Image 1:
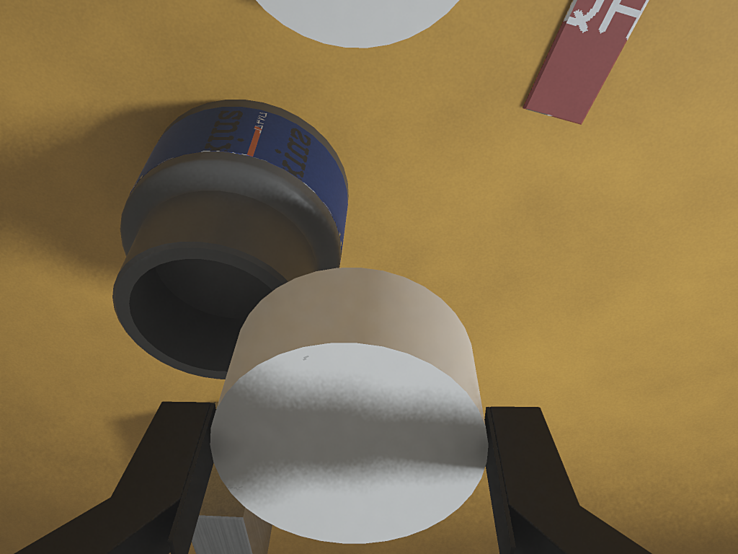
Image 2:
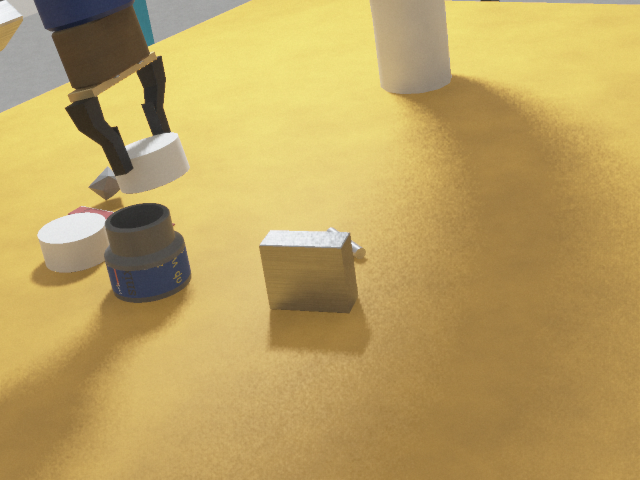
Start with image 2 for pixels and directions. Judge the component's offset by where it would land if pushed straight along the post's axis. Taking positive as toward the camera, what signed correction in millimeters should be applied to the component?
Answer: +28.9 mm
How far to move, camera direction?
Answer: 28.9 mm toward the camera.
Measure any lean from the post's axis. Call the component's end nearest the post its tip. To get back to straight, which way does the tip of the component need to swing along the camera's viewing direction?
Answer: Away from the camera
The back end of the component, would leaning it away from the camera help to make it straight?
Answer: No
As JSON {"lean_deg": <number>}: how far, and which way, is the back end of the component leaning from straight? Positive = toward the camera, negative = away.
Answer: {"lean_deg": -7}
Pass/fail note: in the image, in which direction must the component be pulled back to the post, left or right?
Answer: Left
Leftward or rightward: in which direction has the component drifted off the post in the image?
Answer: Rightward
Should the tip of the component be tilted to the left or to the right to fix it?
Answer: The tip should be tilted to the left.
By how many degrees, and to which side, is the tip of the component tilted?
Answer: 8° to the right
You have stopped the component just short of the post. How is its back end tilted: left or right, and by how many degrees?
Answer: Left, 8°
